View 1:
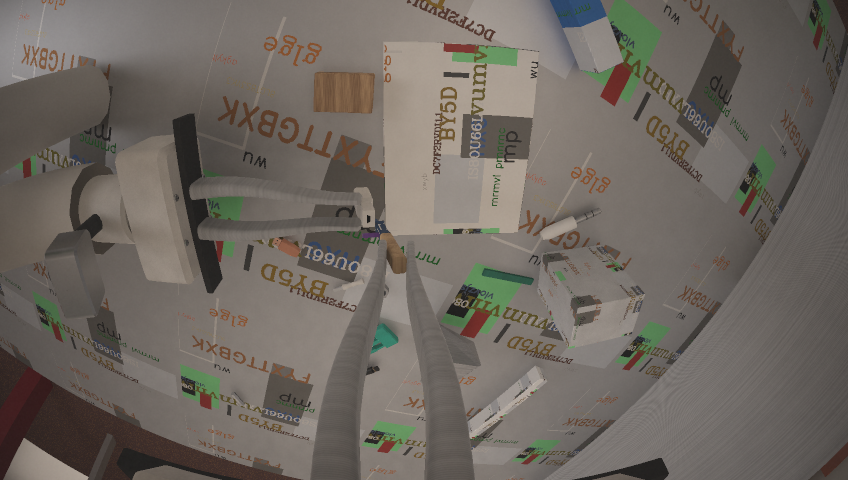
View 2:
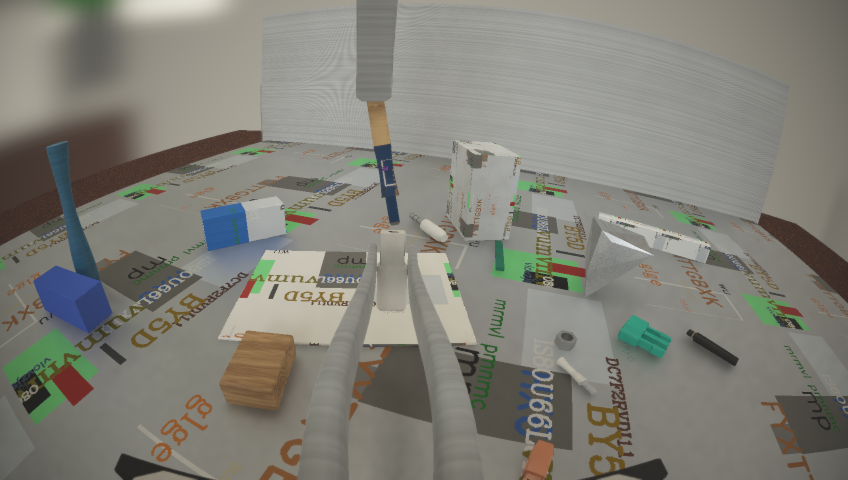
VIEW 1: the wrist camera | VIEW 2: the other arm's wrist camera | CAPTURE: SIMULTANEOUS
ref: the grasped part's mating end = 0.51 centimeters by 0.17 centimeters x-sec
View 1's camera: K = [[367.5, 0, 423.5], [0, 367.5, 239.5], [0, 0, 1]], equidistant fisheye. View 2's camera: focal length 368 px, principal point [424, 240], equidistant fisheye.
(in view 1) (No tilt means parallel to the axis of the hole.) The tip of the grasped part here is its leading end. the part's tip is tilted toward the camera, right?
no
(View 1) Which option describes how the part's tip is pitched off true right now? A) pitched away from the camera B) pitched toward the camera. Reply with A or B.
A
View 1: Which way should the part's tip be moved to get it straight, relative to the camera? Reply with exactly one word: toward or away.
toward
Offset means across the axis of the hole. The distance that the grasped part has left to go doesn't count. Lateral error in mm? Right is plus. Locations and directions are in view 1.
4 mm
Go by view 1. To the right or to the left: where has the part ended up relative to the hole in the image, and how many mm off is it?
To the right, 4 mm
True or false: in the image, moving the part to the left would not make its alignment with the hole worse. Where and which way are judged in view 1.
True
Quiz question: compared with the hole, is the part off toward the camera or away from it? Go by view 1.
Away from it
